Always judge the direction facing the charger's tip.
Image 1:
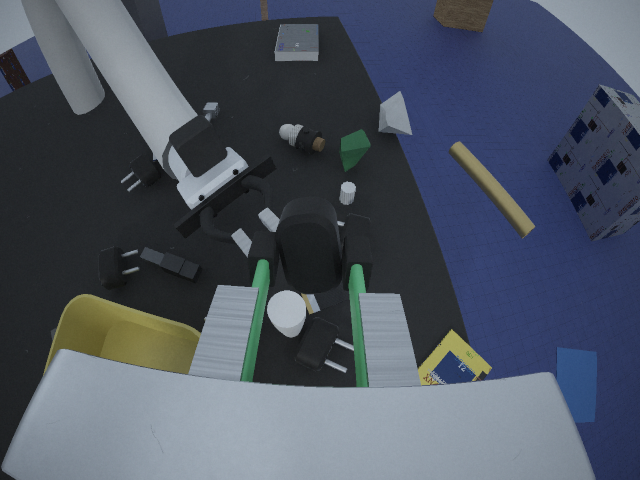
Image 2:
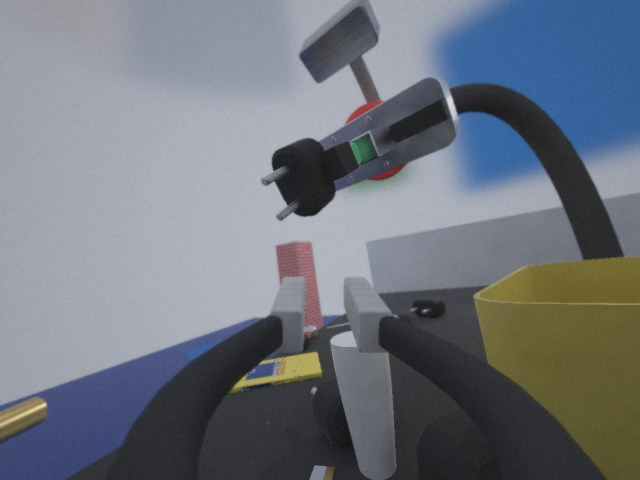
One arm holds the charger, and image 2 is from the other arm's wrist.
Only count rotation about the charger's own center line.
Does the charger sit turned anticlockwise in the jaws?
No

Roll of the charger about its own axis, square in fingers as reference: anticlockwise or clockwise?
Clockwise
